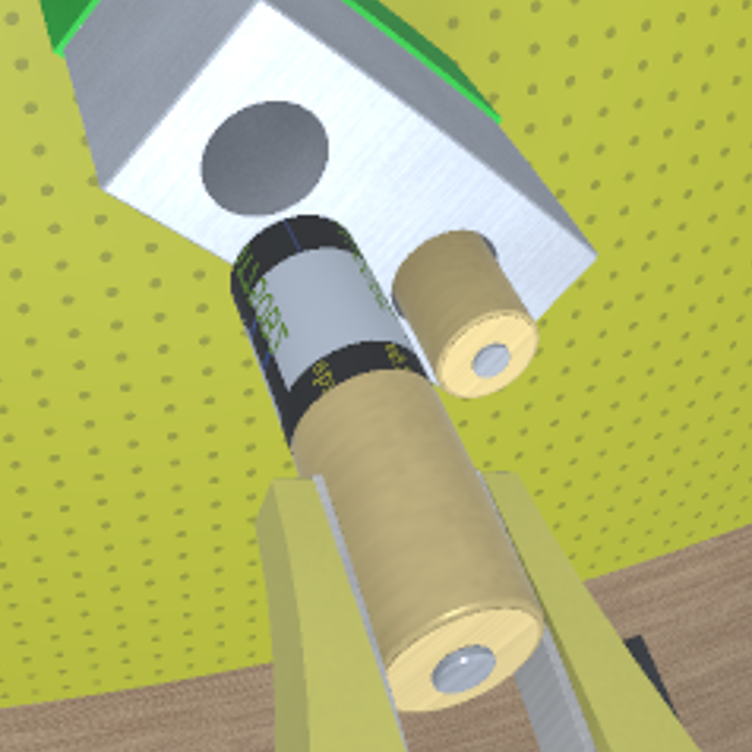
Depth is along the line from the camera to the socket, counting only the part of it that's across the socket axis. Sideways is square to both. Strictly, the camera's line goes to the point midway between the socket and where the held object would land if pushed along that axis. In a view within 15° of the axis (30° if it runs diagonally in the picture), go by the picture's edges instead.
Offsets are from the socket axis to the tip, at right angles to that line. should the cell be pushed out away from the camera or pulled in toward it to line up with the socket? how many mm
pulled in toward the camera, 1.1 mm

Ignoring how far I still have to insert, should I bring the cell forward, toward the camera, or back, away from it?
I should bring it forward.

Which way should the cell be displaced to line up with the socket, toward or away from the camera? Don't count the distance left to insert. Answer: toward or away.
toward

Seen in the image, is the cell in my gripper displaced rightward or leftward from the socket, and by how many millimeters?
Leftward, 2.3 mm

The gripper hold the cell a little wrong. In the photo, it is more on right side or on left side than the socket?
Left side
